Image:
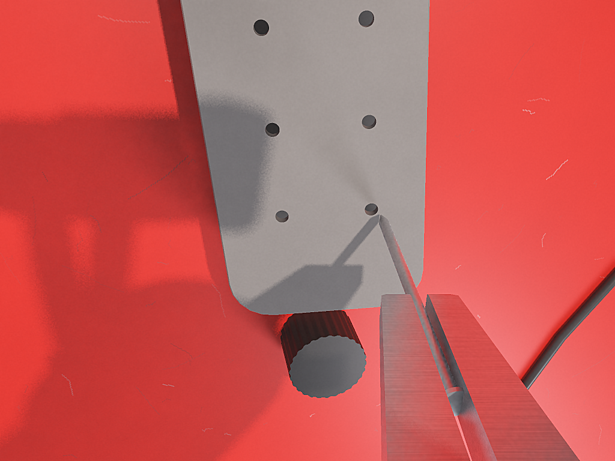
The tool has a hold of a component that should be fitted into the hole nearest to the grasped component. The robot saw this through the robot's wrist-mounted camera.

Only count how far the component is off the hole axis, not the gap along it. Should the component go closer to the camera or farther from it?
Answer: Closer
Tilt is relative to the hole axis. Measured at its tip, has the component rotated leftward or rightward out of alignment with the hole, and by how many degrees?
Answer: Leftward, 2°
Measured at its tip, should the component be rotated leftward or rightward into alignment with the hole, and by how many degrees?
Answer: Rightward, 2°
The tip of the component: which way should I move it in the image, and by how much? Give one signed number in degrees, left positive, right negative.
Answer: -2°
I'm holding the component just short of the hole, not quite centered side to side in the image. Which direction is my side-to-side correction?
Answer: Leftward.
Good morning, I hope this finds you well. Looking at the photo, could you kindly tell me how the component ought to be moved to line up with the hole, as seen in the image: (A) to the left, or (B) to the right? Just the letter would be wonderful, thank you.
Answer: A
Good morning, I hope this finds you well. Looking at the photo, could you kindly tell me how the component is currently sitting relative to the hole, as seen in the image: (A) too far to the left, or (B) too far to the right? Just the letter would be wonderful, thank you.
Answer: B
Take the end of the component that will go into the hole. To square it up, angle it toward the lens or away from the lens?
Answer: Away from the lens
